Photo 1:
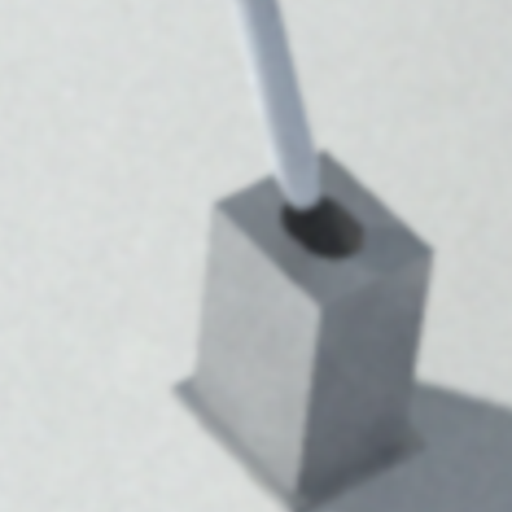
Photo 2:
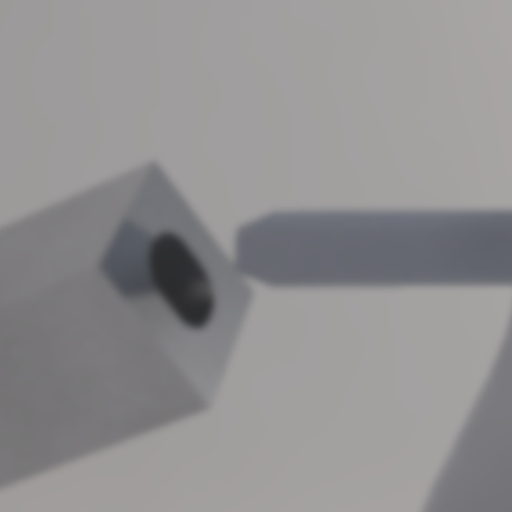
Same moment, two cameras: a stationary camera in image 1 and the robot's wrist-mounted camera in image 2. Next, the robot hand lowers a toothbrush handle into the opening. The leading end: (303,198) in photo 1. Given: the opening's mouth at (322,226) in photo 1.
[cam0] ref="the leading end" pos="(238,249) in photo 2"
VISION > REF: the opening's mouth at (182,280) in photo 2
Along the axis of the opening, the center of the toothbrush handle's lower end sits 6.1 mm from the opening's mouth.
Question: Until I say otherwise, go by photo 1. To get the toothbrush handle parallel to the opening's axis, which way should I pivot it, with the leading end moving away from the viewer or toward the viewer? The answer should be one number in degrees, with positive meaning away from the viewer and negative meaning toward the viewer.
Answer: 18
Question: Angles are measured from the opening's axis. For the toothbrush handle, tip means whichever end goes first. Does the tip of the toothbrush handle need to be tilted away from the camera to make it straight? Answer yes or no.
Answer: yes
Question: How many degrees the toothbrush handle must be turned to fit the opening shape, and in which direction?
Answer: 27° counterclockwise
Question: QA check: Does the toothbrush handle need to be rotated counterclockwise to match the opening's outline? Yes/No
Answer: Yes
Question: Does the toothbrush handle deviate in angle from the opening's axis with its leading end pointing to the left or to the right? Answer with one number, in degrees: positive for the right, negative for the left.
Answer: 19
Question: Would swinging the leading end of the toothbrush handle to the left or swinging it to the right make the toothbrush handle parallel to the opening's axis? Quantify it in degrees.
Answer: 19° left
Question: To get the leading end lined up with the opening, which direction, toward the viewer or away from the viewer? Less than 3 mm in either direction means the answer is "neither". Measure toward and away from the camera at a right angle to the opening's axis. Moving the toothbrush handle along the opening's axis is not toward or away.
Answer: neither
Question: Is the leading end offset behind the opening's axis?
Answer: no
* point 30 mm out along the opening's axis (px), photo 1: (344,56)
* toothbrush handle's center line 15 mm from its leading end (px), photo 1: (277,92)
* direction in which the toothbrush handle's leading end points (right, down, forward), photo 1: [0.28, 0.92, 0.28]
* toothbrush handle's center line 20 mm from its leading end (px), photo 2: (413,248)
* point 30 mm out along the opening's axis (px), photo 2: (411,185)
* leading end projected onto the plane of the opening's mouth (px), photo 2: (194,267)
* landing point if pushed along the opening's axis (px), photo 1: (299,231)
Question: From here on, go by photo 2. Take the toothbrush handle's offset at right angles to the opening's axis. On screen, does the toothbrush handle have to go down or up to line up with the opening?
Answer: Down
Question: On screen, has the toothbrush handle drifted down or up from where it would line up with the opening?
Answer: Up
